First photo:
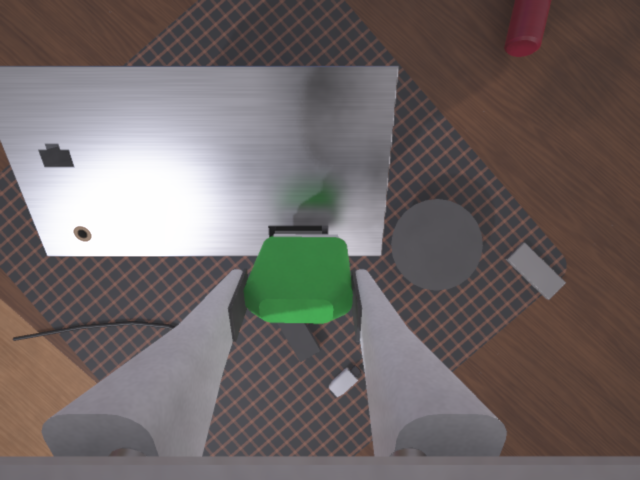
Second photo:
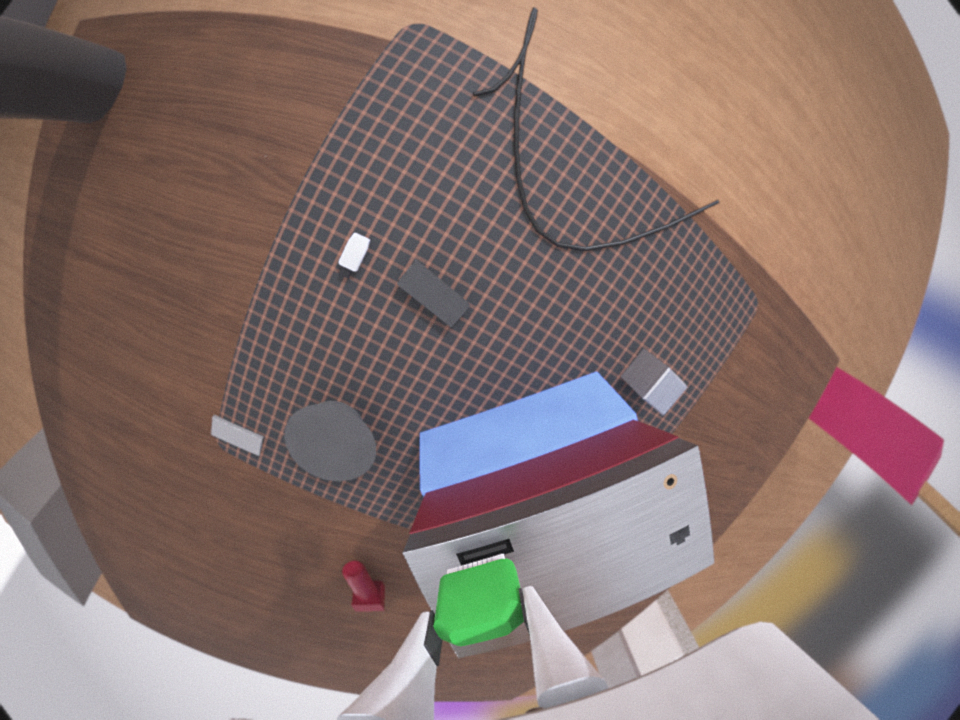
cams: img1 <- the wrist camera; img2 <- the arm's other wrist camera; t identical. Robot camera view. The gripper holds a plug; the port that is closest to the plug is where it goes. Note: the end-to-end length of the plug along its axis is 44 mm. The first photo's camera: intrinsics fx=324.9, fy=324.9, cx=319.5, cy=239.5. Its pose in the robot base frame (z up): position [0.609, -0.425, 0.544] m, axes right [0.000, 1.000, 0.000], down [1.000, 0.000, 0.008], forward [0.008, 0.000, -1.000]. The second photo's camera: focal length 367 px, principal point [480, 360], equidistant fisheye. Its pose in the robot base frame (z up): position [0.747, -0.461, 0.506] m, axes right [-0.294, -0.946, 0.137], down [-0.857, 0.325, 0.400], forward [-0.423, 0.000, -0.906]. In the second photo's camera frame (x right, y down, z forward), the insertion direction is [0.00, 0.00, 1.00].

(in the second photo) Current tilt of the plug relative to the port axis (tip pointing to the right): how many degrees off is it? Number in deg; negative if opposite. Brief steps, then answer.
Tip at [477, 568]
30 mm back along its center line: [479, 609]
If it were straight, that would be at [477, 610]
The difference has a component of 2.1 px to the right
At about 2.79 px/mm, that's 2.1 / 2.79 = 0.8 mm
Its back end leans asin(0.8 / 30) = 2° that way, so its tip points to the left
Final answer: -2

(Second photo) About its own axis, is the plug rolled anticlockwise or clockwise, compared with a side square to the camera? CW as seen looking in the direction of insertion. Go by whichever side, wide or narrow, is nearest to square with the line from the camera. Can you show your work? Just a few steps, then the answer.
Across its tip, its midline runs from [450, 575] to [505, 560]
Square to the camera, that would run from [448, 569] to [507, 567]
So it's rolled about 17° anticlockwise
Final answer: Anticlockwise

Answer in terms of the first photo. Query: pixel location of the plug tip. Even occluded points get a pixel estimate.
[306, 242]

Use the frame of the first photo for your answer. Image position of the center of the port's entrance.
[298, 233]

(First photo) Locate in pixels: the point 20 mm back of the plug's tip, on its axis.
[302, 267]

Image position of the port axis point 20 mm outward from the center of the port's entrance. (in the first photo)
[295, 256]

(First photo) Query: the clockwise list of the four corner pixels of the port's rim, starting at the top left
[268, 225], [328, 225], [328, 242], [269, 242]

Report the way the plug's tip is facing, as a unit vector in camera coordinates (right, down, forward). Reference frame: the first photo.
[0.03, -0.43, 0.90]

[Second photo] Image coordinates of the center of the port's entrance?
[485, 553]

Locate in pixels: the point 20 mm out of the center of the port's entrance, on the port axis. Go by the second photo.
[485, 576]

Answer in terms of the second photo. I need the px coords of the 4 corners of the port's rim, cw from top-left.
[455, 553], [509, 538], [514, 551], [461, 566]

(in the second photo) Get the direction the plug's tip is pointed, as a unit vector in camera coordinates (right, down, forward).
[-0.03, 0.01, 1.00]

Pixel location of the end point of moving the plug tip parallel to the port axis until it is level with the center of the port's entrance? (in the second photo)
[477, 556]

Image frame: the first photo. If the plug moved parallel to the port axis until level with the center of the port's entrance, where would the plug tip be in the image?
[307, 232]
